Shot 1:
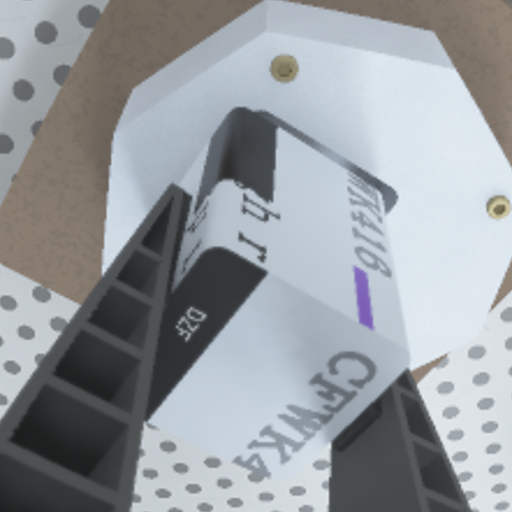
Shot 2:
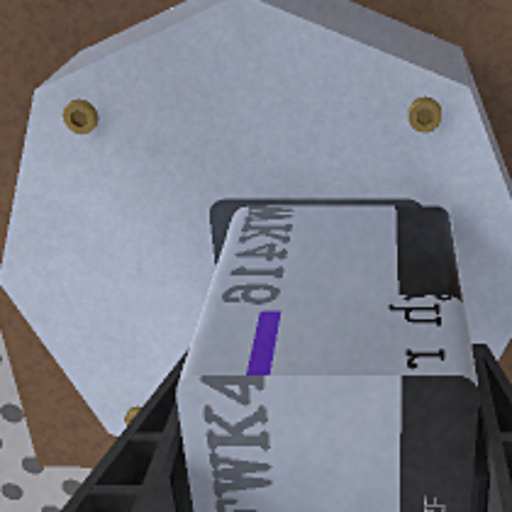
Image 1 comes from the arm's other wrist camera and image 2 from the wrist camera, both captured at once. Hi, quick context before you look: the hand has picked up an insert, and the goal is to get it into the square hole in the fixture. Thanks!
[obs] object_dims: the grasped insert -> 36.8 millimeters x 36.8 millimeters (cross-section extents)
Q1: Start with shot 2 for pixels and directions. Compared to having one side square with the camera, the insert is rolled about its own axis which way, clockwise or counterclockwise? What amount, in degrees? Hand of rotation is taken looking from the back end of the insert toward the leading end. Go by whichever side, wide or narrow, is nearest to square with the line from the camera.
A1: Counterclockwise, 5°
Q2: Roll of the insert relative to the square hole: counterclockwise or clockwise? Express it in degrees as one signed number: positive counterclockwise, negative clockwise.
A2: -1
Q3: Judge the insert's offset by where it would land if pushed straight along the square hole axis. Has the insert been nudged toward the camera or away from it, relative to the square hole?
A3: Toward it
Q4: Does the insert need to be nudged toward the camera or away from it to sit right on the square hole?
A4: Away from it
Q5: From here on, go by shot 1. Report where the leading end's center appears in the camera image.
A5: (263, 216)
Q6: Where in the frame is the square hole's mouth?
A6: (282, 215)
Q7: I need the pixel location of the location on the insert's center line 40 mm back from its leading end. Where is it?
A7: (254, 340)
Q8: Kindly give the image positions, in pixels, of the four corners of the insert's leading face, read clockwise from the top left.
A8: (236, 100), (388, 196), (287, 314), (144, 235)
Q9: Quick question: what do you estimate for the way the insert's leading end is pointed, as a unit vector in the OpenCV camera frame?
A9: [0.02, -0.55, 0.84]
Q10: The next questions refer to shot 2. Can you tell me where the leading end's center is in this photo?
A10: (343, 302)
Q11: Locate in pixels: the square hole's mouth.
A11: (320, 294)
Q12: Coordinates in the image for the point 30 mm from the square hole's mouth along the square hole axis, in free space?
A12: (304, 390)
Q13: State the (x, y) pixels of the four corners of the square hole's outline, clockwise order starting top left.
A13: (207, 199), (425, 198), (422, 380), (229, 378)
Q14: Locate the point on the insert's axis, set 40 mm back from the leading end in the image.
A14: (334, 445)
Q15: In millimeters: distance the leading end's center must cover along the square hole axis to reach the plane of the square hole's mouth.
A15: 4 mm
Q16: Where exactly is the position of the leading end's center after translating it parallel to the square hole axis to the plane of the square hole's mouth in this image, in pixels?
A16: (345, 293)
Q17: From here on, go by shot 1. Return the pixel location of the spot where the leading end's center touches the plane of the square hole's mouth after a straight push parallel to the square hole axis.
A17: (264, 207)
